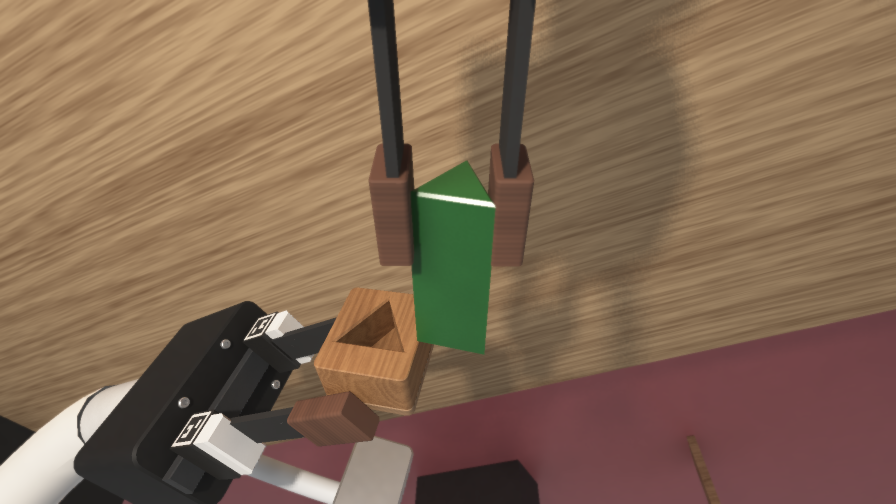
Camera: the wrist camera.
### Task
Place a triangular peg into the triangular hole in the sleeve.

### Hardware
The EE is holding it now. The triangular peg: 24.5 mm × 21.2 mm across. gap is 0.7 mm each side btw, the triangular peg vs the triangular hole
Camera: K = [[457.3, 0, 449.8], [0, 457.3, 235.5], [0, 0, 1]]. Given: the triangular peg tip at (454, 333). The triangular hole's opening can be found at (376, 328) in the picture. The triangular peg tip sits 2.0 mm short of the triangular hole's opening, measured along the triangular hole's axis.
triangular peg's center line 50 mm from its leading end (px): (455, 227)
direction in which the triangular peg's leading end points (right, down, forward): [0.00, 0.76, 0.65]
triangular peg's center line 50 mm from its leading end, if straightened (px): (446, 226)
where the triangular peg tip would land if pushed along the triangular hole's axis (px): (455, 336)

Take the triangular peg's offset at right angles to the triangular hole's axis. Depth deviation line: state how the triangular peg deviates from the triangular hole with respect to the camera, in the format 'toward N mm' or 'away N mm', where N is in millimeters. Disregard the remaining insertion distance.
toward 10.6 mm

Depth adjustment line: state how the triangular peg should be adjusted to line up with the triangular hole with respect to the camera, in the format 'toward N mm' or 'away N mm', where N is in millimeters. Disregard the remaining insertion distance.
away 10.6 mm

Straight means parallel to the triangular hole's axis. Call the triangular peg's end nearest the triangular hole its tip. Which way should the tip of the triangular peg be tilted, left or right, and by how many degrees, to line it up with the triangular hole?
Right, 3 degrees

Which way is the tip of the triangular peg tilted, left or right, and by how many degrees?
Left, 3 degrees

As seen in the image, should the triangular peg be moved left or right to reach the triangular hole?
Left

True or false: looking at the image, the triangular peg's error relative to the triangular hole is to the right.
True

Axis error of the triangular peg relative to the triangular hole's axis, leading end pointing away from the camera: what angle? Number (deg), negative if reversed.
1
